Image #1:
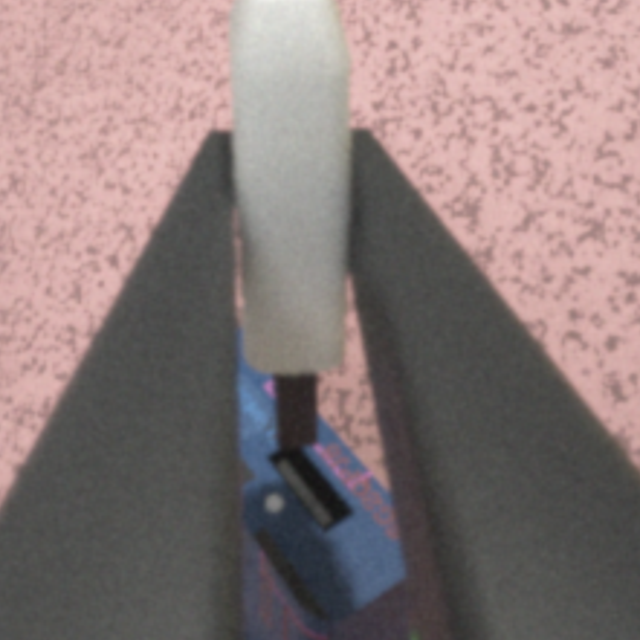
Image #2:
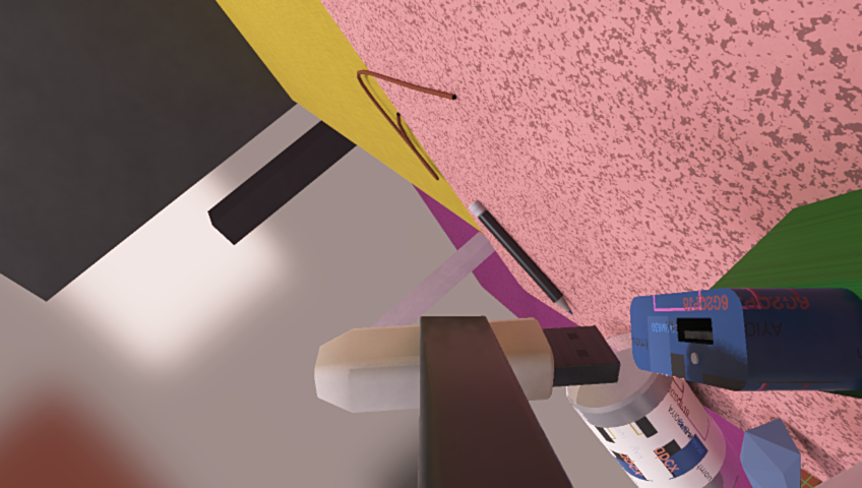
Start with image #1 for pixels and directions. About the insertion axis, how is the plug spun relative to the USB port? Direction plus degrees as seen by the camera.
CW 32°
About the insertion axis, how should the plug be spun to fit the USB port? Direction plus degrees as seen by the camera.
CCW 32°
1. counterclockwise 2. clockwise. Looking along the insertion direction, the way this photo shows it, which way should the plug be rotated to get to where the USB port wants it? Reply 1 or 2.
1
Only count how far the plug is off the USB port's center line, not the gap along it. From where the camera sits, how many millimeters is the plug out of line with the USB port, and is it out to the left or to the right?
2.3 mm, to the left
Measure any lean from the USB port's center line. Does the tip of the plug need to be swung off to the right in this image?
No.
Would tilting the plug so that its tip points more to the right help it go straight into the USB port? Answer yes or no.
no
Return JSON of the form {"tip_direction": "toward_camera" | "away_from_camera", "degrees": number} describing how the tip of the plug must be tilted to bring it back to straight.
{"tip_direction": "toward_camera", "degrees": 2}
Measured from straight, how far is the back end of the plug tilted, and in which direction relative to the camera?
2°, toward the camera
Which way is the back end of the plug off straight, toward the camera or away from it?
Toward the camera, by 2°.
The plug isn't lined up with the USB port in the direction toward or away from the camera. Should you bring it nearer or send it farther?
Farther
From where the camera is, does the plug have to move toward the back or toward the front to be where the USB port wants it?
back
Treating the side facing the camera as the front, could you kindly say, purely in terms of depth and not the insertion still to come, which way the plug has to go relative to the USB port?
Toward the back
